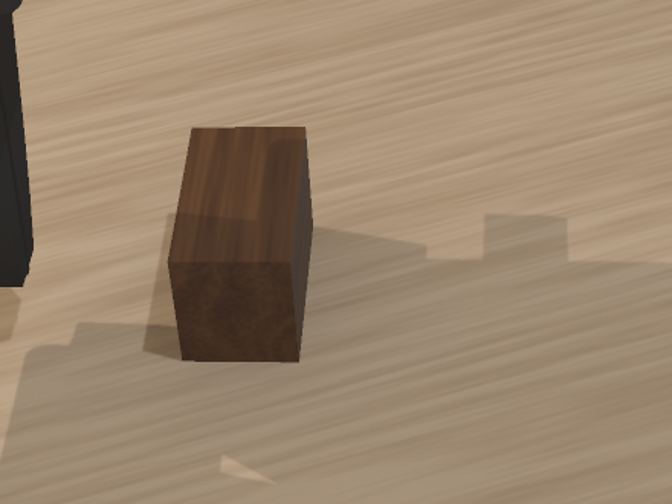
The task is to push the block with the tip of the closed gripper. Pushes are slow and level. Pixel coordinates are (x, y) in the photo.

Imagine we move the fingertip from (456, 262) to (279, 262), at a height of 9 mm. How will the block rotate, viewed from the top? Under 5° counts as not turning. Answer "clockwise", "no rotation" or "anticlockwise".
no rotation

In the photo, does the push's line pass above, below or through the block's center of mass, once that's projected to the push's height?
Through it

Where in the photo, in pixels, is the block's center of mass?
(244, 242)

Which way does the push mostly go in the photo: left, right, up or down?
left
